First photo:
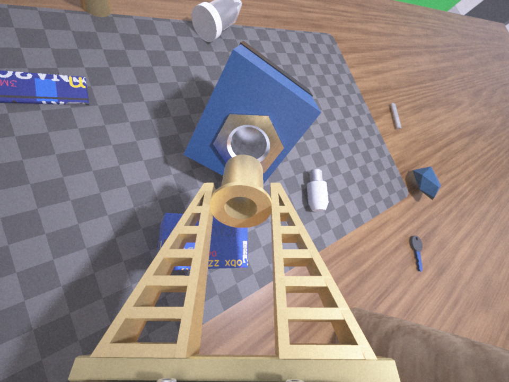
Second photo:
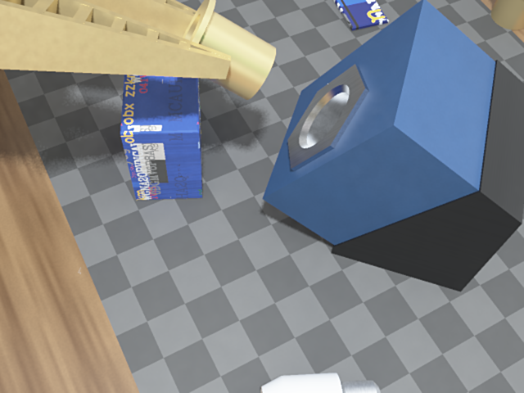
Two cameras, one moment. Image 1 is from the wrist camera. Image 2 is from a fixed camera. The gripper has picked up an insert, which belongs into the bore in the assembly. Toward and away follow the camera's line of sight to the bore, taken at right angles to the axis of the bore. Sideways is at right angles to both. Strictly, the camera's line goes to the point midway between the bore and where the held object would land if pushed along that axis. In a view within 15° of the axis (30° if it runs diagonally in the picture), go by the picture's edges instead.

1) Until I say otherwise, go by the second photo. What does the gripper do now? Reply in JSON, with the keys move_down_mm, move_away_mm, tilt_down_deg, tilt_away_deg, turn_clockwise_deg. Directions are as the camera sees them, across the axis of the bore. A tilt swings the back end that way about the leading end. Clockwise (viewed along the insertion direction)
{"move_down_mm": -1.0, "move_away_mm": -0.6, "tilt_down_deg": -6, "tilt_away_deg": 1, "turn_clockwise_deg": 0}
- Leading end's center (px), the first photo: x=243, y=170
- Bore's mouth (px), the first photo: x=248, y=146
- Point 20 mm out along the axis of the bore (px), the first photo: x=245, y=161
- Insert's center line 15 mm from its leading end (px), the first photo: x=242, y=190
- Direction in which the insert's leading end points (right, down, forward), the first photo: [0.01, -0.68, 0.74]
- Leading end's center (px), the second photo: x=259, y=73
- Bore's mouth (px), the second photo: x=323, y=116
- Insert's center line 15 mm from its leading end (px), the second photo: x=221, y=51
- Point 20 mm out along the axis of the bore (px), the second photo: x=279, y=84
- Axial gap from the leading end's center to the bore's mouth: 27.6 mm
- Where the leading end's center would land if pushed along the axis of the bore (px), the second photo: x=321, y=118
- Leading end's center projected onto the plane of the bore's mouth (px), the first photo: x=247, y=147
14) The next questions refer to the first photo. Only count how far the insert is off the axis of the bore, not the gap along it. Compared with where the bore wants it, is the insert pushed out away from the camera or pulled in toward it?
Pushed out
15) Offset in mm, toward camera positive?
-1.2 mm
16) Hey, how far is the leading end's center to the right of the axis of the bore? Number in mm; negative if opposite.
-0.1
